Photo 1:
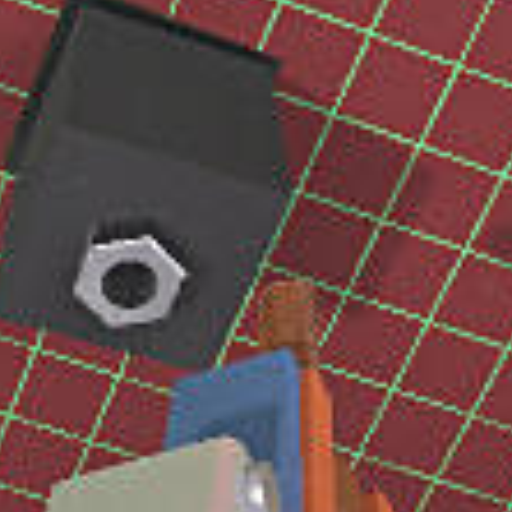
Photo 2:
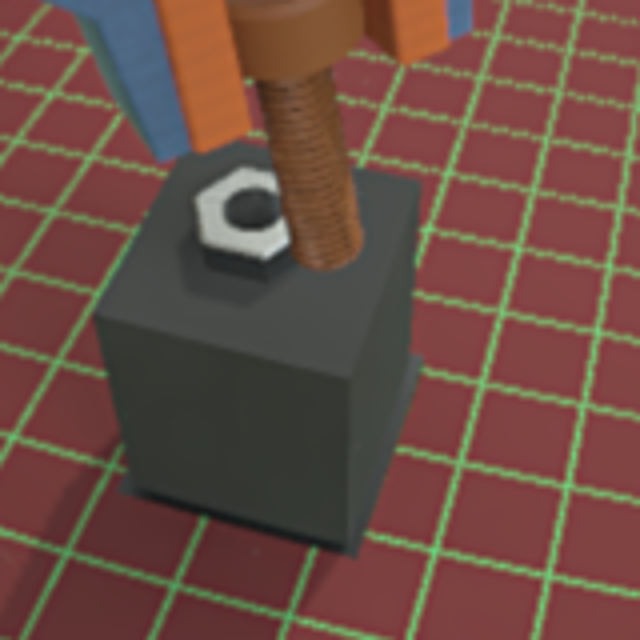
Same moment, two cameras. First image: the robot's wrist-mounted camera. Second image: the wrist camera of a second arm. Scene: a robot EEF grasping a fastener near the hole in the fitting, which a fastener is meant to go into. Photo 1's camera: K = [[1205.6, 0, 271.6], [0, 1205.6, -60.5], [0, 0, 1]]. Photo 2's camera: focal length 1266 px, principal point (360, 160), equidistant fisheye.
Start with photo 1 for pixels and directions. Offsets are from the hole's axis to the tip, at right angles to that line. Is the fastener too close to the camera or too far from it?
Too close
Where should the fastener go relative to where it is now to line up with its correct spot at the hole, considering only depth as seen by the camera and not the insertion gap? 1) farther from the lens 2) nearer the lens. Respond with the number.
1
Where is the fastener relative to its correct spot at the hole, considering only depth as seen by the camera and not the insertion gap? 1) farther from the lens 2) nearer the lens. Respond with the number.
2
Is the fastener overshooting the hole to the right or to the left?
right
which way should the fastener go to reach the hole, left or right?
left
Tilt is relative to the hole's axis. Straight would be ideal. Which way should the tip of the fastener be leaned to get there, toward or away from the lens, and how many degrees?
Away from the lens, 7°
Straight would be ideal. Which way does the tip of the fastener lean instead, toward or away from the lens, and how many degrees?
Toward the lens, 7°
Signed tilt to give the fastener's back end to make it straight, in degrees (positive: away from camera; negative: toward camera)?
-7°
